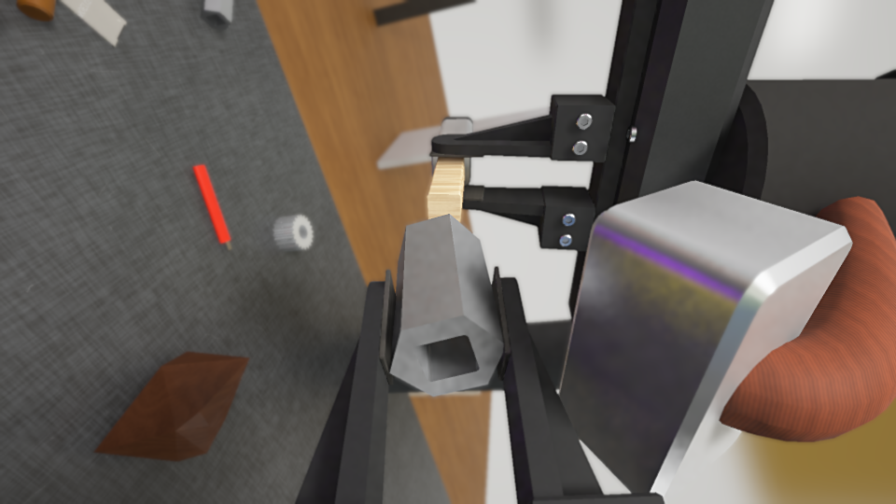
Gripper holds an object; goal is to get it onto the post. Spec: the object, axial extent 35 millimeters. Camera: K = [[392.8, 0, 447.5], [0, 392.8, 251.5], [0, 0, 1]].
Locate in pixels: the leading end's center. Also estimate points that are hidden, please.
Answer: (438, 250)

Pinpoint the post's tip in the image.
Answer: (444, 209)

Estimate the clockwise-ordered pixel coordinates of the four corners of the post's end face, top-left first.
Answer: (427, 194), (460, 194), (460, 224), (428, 224)

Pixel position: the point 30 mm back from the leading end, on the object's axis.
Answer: (445, 337)

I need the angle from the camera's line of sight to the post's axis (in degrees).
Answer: 26°

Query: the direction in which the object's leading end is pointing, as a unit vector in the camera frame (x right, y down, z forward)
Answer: [-0.06, -0.56, 0.83]

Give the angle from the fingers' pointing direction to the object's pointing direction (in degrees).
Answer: 18°

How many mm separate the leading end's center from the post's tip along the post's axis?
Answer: 19 mm

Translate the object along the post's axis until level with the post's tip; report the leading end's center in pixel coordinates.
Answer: (444, 217)

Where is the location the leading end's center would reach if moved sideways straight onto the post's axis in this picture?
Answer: (438, 241)

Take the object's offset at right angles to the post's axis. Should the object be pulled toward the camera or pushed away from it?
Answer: pulled

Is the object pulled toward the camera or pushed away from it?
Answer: pushed

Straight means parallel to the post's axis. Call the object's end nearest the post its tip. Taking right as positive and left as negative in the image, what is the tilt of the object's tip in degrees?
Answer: -8°

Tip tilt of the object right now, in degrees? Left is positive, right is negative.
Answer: +8°

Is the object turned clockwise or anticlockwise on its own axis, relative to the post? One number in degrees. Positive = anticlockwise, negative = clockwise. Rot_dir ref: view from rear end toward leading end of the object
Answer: 14

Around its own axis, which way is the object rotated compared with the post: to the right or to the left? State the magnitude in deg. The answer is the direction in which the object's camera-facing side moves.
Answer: Left, 14°
